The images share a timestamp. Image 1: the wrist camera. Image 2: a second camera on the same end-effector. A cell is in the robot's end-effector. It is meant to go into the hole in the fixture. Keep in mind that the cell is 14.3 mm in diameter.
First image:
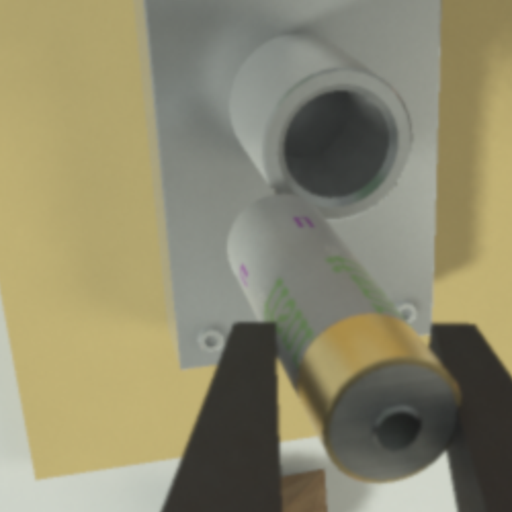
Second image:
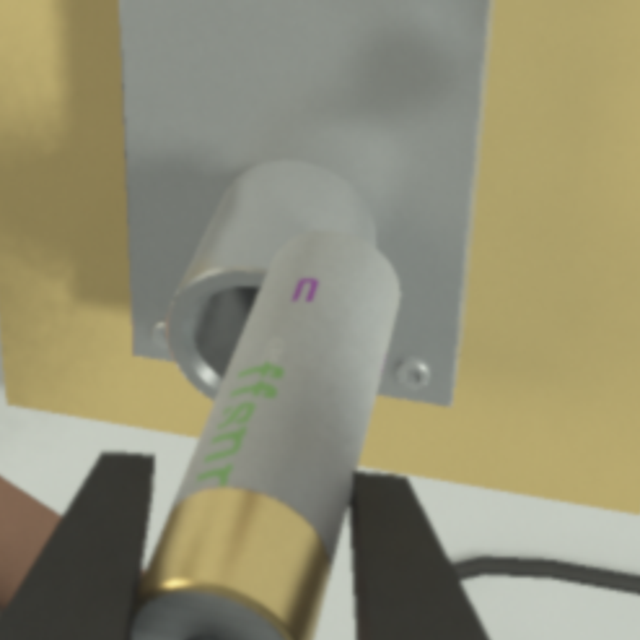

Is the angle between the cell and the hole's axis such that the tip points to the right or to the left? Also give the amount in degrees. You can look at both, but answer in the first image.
left, 0.5°
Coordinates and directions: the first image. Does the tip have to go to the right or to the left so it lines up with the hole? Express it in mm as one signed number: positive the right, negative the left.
8.9
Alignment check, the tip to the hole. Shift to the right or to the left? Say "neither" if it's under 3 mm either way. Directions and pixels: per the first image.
right
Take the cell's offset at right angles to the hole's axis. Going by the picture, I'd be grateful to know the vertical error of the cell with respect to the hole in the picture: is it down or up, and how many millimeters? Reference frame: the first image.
Down, 12.1 mm
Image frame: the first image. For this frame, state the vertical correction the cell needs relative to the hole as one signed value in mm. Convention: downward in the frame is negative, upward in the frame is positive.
+12.1 mm
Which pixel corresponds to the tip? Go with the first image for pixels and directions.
(277, 243)
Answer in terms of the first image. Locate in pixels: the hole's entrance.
(338, 147)
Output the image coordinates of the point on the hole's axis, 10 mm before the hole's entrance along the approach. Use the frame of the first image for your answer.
(359, 169)
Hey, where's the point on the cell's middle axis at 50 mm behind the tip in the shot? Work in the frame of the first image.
(394, 424)
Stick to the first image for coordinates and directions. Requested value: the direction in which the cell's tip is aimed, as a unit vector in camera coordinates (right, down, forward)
[-0.22, -0.47, 0.86]
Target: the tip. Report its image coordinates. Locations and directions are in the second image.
(334, 284)
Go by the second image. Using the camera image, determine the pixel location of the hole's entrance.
(252, 345)
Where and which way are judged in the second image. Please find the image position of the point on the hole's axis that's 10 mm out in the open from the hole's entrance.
(231, 401)
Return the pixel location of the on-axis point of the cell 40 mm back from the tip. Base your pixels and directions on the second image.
(244, 558)
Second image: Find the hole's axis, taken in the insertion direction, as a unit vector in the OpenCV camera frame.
[0.25, -0.43, 0.87]
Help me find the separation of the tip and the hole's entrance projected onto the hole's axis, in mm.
2.4 mm
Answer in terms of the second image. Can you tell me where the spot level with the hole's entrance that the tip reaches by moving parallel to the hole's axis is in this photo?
(338, 272)
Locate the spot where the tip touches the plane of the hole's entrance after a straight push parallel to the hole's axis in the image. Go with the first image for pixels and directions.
(274, 237)
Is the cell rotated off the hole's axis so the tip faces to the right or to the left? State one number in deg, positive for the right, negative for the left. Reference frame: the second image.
0.5
